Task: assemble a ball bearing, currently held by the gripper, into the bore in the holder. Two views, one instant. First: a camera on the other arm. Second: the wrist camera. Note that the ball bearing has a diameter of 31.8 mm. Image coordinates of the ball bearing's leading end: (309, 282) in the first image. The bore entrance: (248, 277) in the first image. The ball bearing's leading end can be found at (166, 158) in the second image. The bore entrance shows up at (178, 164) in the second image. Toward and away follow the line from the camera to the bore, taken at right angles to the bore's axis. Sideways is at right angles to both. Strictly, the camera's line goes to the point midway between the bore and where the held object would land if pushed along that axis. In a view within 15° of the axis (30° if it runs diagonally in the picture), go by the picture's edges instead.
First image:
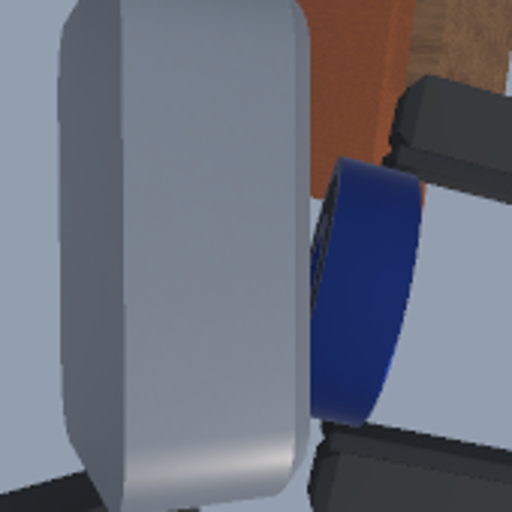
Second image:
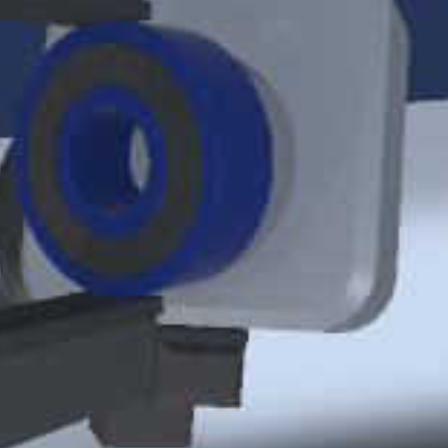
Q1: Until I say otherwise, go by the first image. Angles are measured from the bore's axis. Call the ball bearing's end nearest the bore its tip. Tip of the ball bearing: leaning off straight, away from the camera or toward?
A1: Away
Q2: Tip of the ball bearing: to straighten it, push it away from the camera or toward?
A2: Toward
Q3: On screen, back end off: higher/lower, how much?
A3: Lower, 14°
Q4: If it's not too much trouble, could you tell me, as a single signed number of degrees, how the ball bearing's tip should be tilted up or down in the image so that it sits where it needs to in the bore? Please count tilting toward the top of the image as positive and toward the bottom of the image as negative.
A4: -14°
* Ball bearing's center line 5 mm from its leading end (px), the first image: (349, 291)
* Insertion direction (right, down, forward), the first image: [-0.88, 0.02, -0.48]
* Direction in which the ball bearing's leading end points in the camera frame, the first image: [-0.95, -0.23, -0.21]
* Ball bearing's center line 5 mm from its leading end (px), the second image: (137, 159)
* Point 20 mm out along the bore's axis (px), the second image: (103, 128)
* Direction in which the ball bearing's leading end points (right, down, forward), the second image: [0.46, -0.07, 0.89]
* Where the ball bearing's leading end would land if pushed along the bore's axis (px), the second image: (193, 171)
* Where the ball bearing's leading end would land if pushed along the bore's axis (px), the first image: (243, 284)
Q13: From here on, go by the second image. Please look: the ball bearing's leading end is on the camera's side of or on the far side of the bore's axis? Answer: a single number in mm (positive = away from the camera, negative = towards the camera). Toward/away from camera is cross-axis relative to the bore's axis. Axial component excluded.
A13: -2.3
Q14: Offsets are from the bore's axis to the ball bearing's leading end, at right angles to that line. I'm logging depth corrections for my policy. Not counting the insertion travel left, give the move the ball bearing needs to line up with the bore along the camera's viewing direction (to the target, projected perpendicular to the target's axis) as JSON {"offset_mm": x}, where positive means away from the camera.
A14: {"offset_mm": 2.3}
